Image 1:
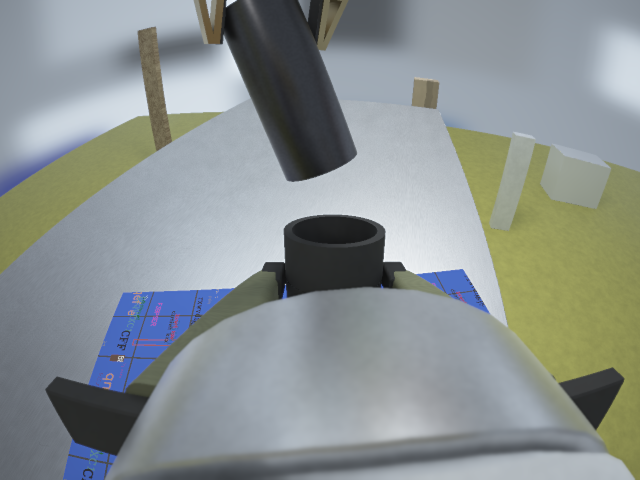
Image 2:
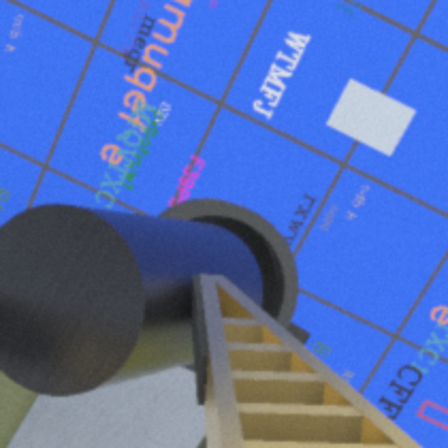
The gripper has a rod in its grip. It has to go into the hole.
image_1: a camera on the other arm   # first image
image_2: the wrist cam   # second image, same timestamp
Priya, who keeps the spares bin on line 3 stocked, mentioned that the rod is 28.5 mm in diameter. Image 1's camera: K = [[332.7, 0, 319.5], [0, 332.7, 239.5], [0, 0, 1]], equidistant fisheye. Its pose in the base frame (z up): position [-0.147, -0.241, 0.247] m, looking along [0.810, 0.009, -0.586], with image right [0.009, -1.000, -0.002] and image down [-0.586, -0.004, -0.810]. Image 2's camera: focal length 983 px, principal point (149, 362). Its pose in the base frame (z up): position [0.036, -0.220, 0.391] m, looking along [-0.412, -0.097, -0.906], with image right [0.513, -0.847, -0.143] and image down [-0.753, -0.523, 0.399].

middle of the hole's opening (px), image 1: (334, 228)
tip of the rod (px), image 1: (321, 164)
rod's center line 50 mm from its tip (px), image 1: (270, 39)
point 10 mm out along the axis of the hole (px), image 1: (335, 204)
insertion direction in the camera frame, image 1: [0.00, 0.94, 0.35]
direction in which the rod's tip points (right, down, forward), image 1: [0.35, 0.83, 0.44]
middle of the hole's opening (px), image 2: (212, 288)
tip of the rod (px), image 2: (196, 291)
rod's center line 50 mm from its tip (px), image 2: (96, 298)
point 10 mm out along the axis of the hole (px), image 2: (215, 293)
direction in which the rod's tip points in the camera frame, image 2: [0.37, -0.09, 0.93]
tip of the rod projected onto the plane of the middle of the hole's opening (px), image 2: (191, 279)
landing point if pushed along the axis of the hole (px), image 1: (321, 229)
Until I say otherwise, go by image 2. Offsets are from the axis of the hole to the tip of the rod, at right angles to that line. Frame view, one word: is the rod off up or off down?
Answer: up
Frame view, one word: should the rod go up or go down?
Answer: down
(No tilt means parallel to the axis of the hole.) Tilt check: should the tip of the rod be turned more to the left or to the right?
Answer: left
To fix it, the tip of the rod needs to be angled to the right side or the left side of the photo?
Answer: It needs to be angled to the left side.
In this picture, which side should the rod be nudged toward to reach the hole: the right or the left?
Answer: It should be nudged toward the right.
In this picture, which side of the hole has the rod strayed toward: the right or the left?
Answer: It has strayed toward the left.
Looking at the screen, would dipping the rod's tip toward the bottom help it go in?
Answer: No
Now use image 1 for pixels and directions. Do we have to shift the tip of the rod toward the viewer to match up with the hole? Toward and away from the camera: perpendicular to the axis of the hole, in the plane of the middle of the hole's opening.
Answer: no
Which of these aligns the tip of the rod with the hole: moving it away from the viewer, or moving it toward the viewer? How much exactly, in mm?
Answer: away, 0.9 mm
